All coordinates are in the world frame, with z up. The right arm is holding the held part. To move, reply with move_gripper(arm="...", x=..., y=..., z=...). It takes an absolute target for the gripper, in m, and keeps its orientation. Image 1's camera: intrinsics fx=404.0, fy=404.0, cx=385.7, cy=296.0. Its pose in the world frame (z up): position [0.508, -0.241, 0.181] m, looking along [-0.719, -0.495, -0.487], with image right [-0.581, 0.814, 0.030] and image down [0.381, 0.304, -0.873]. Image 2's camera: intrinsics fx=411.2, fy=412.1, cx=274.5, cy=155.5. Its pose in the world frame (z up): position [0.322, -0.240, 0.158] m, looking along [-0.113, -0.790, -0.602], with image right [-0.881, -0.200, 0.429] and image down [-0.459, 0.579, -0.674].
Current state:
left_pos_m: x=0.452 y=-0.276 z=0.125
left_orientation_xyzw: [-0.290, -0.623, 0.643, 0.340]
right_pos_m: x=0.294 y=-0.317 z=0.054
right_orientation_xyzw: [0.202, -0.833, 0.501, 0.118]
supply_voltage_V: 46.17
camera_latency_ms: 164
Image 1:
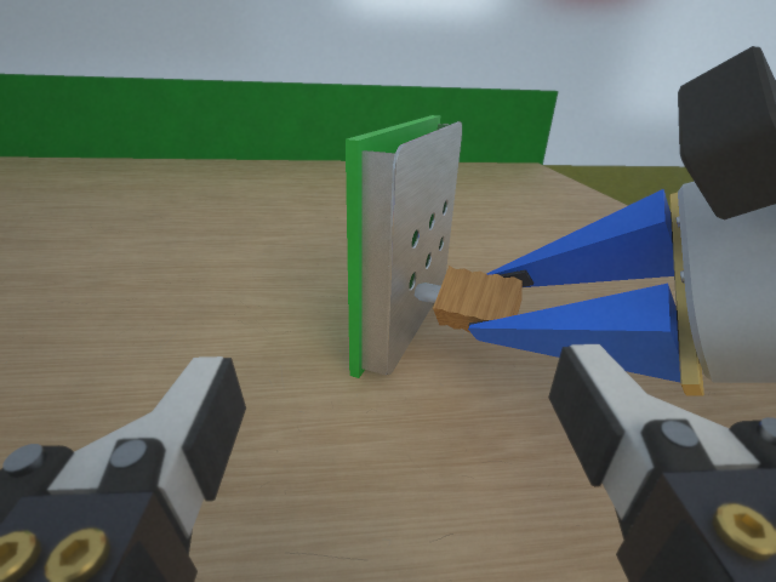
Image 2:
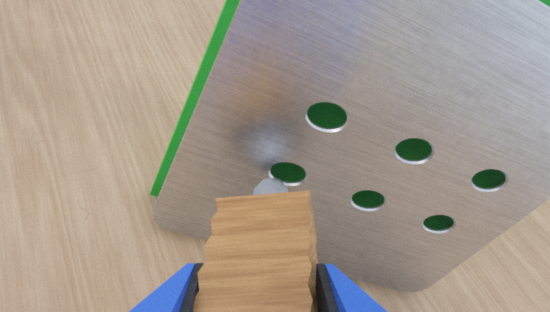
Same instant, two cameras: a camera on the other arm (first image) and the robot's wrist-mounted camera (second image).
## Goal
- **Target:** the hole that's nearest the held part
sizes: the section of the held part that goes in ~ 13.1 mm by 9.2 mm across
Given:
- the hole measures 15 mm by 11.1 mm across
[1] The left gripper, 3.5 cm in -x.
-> move_gripper(arm="left", x=0.417, y=-0.276, z=0.125)
